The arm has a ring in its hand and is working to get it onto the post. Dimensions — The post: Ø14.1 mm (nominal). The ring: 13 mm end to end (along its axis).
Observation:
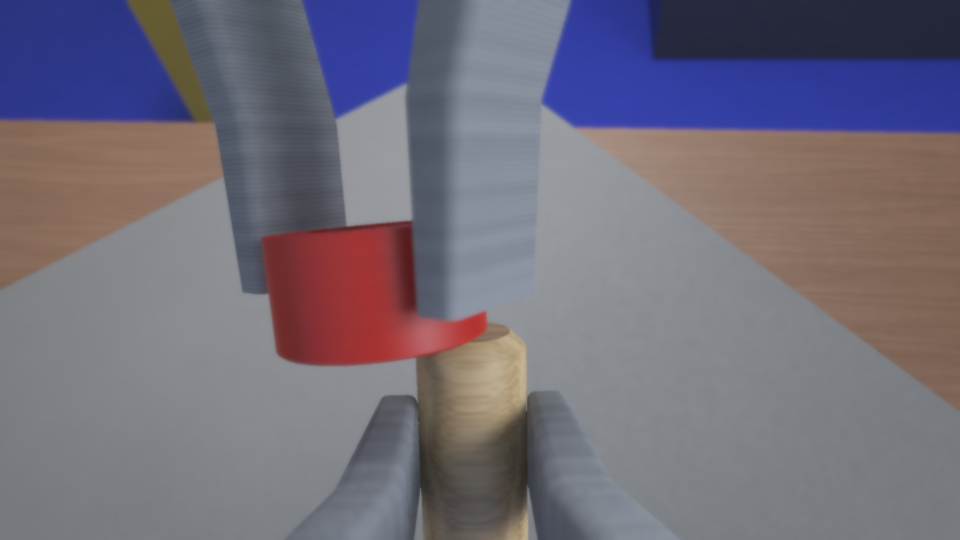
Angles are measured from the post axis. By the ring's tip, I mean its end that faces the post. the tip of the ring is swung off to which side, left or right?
right
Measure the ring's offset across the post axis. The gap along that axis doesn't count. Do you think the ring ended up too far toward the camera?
Yes
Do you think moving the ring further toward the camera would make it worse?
Yes
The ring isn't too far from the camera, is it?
No, it isn't.
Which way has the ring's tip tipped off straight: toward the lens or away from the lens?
Toward the lens, by 3°.
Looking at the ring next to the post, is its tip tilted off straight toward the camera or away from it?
Its tip is tilted off toward the camera.
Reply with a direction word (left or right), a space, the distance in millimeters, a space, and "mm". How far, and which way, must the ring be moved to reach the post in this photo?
right 10.3 mm
